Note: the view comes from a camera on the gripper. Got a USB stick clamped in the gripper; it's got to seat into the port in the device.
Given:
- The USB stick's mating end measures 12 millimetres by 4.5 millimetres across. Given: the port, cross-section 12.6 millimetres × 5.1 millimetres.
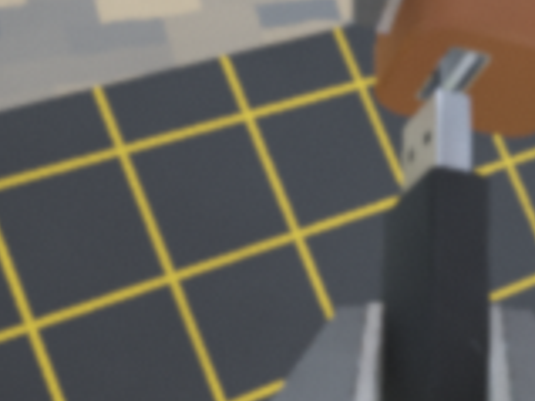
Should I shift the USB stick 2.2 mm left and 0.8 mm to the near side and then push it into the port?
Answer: No. That move goes the wrong way. Swing the USB stick's rear end 3° to the near side, pivoting on its tip. Twist it 2° counterclockwise, as seen from its rear end. Move the USB stick 2.2 mm right and 0.8 mm to the near side. Then guide it straight in.
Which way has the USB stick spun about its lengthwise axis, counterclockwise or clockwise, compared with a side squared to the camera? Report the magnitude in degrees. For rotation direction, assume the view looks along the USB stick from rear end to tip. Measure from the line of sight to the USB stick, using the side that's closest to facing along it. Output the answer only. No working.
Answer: Clockwise, 24°
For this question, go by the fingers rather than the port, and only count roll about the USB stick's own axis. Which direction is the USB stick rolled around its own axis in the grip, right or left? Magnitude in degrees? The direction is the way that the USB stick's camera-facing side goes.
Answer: Right, 24°
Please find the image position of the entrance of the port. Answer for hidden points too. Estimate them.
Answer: x=452, y=77
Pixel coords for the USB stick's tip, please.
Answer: x=435, y=111
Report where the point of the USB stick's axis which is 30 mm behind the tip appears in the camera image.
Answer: x=433, y=328
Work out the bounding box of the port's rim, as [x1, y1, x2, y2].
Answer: [417, 47, 488, 105]
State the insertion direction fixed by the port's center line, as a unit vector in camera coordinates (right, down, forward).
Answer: [0.03, -0.91, 0.41]
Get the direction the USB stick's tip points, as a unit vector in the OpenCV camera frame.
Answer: [0.02, -0.93, 0.36]
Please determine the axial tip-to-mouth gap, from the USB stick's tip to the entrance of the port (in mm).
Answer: 4.9 mm
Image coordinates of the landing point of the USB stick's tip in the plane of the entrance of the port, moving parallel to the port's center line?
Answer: x=435, y=81
